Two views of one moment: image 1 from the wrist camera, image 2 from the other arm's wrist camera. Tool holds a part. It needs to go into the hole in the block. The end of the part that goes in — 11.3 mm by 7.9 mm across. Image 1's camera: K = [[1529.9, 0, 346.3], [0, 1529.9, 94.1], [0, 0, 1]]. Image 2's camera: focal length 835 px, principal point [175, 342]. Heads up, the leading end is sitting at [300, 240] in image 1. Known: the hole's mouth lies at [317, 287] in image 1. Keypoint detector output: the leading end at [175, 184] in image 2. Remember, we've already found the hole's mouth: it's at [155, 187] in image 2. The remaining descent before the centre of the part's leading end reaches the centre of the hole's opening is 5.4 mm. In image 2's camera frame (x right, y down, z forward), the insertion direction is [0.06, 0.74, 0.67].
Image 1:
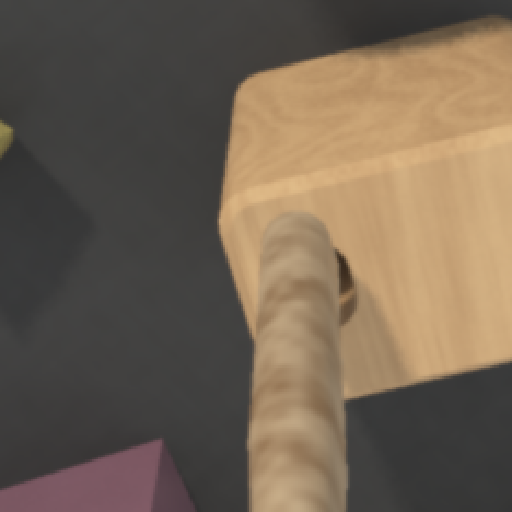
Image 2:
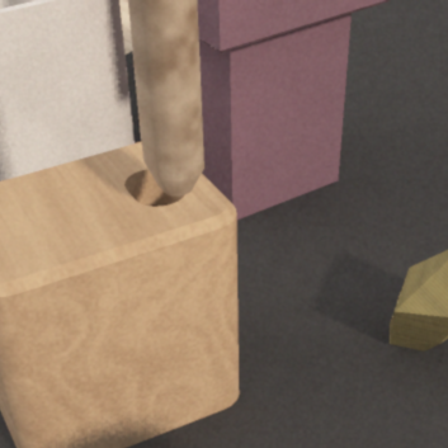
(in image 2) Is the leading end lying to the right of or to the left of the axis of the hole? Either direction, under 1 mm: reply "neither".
Right
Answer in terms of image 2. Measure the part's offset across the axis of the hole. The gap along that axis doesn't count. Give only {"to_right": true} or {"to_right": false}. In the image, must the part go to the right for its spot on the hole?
{"to_right": false}
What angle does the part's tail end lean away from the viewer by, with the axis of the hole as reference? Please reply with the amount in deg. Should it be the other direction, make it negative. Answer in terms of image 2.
0
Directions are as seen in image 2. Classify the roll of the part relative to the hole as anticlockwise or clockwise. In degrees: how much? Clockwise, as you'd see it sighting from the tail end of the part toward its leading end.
0°
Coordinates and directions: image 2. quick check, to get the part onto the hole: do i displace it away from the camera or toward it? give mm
away from the camera, 8.7 mm
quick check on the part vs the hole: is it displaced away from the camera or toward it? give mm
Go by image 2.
toward the camera, 8.7 mm
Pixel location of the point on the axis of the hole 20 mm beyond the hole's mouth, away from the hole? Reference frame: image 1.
[318, 371]
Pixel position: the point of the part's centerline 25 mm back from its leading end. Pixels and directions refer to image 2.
[163, 25]
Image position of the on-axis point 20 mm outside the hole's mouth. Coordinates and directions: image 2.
[145, 73]
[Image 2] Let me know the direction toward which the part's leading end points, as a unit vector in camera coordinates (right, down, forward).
[0.06, 0.74, 0.67]
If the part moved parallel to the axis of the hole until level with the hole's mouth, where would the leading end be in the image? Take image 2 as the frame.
[177, 213]
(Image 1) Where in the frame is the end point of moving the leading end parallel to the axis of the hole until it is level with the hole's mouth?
[300, 221]
